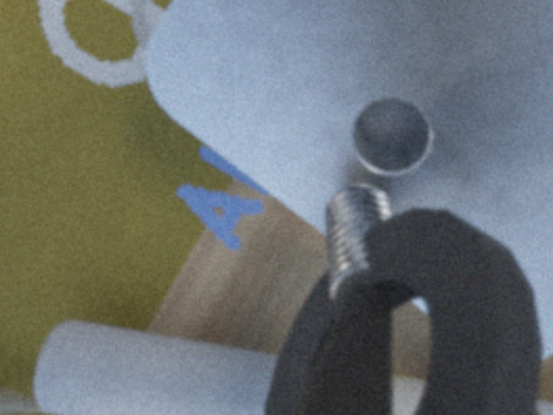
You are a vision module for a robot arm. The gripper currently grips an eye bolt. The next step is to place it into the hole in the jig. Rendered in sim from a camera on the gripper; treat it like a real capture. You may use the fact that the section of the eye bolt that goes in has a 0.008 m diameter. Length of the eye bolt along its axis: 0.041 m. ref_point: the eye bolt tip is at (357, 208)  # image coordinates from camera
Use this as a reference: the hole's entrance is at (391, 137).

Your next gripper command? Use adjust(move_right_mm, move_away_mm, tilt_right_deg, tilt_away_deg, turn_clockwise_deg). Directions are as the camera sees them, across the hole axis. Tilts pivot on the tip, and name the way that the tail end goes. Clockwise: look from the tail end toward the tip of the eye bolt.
adjust(2.5, -8.0, -12, -16, 0)
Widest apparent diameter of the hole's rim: 77 px
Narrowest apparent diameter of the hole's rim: 74 px
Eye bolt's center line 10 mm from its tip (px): (365, 270)
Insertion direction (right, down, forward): [0.05, -0.48, 0.87]
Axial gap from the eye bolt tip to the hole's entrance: 3.5 mm
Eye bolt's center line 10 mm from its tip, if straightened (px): (349, 247)
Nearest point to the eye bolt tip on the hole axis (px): (390, 147)
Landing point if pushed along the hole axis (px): (359, 196)
